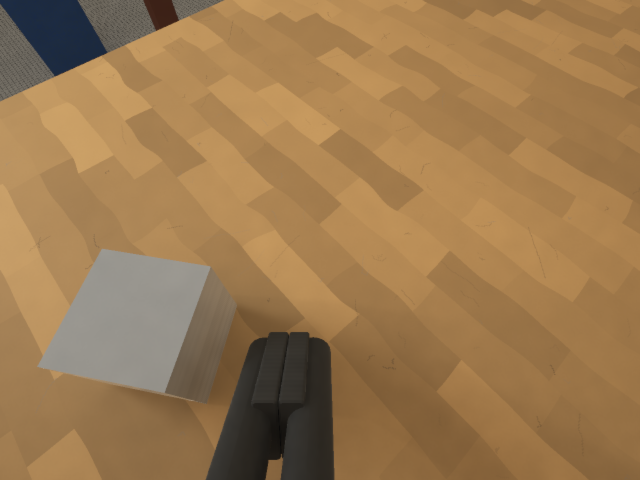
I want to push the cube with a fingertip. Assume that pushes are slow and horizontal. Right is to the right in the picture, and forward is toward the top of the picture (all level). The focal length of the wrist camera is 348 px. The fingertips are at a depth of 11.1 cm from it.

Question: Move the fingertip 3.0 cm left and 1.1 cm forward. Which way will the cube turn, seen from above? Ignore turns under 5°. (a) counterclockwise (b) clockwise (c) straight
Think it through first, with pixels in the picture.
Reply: The push goes from [290, 356] to [202, 322].
In the picture, it goes mostly left.
The center of mass is at [156, 329]. Projected to the push's height, it's at [160, 332].
The push's line passes above the center of mass.
Pushing left, above the center of mass, turns it counterclockwise.
Answer: a

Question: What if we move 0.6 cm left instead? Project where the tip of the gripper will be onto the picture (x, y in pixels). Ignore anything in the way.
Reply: [272, 356]

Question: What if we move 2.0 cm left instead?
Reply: [227, 356]

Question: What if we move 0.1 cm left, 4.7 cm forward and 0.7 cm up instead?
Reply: [289, 220]

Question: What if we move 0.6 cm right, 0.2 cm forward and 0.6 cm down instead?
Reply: [309, 353]
